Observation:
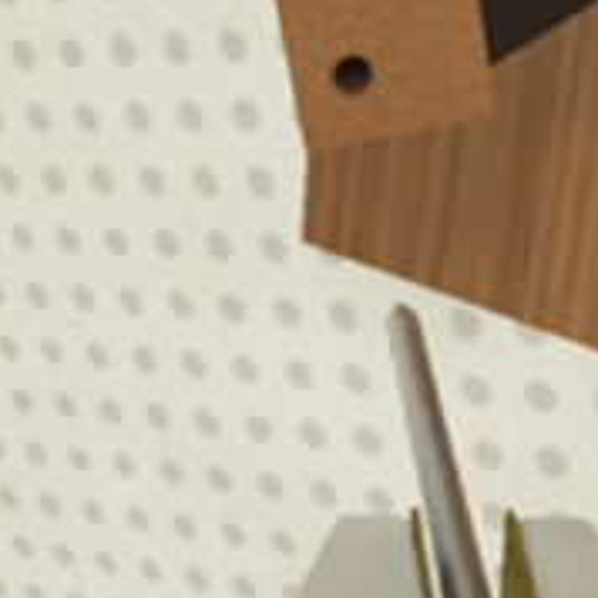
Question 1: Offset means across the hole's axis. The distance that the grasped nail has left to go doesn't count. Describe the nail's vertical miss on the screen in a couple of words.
Too far down

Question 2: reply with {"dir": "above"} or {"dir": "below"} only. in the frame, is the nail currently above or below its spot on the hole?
{"dir": "below"}

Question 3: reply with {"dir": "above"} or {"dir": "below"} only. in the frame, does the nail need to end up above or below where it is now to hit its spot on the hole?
{"dir": "above"}
